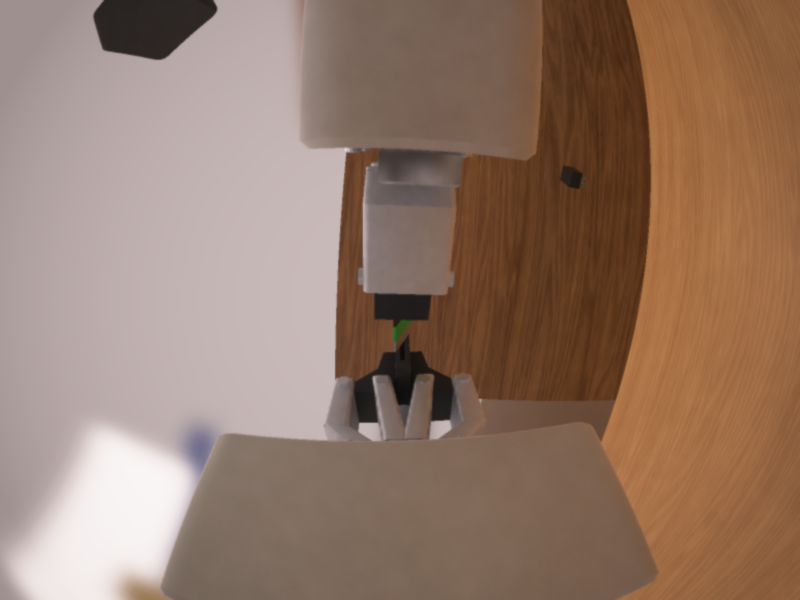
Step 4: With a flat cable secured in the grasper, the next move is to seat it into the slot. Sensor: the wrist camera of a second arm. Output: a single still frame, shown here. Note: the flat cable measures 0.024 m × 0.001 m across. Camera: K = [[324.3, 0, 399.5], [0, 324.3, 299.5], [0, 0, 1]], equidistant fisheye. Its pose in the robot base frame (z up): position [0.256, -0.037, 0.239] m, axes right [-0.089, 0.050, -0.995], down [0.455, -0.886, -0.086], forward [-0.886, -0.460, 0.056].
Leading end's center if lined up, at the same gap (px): [402, 335]
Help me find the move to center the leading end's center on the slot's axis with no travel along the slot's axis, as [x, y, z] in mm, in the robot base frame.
[-1.3, -0.1, 1.3]
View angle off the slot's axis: 56°
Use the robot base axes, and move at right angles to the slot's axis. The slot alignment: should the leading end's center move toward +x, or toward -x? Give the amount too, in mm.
-x, 1.3 mm
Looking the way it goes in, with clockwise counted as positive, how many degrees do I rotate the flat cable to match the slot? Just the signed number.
-20
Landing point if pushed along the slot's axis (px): [405, 343]
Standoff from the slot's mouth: 3.1 mm
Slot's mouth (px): [402, 341]
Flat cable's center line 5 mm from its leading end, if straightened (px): [404, 326]
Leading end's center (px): [405, 337]
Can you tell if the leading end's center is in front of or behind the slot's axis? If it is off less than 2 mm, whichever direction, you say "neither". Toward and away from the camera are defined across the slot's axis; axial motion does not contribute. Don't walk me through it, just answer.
neither
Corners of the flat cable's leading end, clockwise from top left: [412, 324], [414, 325], [396, 351], [393, 351]
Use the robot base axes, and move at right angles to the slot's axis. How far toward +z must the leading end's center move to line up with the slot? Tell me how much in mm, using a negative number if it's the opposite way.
1.3
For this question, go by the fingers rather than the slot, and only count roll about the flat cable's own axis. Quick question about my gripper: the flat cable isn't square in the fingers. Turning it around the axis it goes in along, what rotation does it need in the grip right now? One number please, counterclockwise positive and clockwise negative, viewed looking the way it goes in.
20°
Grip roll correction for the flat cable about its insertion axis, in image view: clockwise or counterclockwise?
counterclockwise
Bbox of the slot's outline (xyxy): [399, 325, 405, 359]
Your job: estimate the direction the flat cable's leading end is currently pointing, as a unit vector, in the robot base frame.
[0.10, -0.99, -0.09]
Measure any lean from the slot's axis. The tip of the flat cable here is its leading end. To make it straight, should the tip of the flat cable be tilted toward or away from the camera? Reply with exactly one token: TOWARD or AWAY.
AWAY
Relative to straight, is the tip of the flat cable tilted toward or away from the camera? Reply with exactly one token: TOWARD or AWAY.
TOWARD
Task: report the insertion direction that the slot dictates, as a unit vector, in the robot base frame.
[0.00, -1.00, -0.08]
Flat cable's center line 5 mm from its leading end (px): [404, 326]
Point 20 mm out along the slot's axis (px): [400, 298]
